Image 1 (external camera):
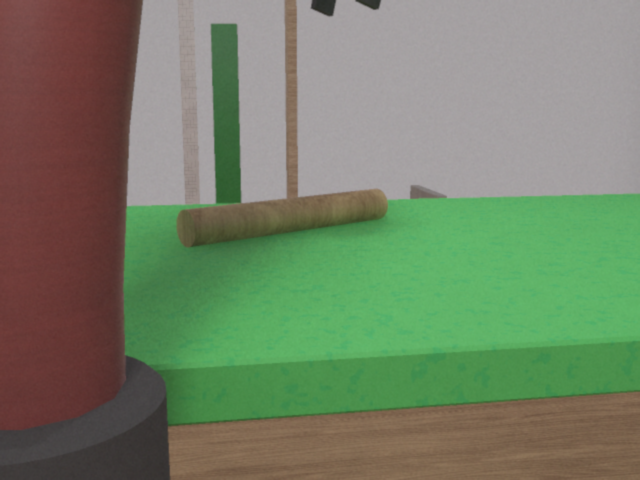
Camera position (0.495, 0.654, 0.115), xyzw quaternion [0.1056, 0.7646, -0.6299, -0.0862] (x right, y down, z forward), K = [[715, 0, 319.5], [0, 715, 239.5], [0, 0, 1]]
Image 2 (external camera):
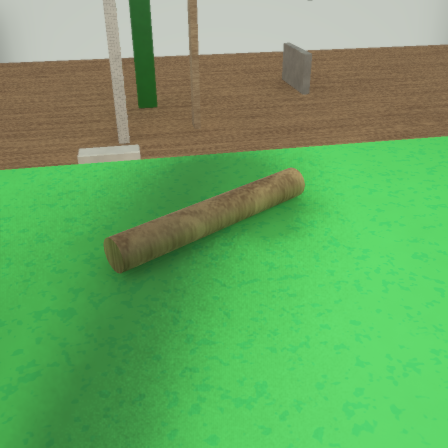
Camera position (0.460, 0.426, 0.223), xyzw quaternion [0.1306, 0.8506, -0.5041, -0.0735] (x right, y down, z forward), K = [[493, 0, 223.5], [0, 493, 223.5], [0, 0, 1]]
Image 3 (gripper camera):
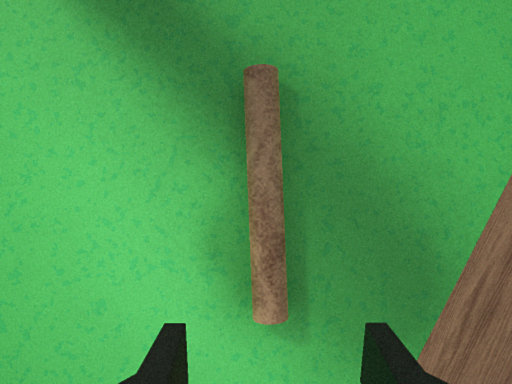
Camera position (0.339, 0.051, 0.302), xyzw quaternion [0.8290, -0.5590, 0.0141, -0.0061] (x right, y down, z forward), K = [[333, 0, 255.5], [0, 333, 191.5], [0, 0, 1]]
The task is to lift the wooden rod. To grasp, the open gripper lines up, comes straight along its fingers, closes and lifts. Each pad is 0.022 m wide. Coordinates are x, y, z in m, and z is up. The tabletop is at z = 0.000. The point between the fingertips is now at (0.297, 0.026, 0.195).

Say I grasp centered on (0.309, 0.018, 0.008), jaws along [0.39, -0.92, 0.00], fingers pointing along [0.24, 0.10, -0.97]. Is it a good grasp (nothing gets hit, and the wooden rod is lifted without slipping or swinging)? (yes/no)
yes
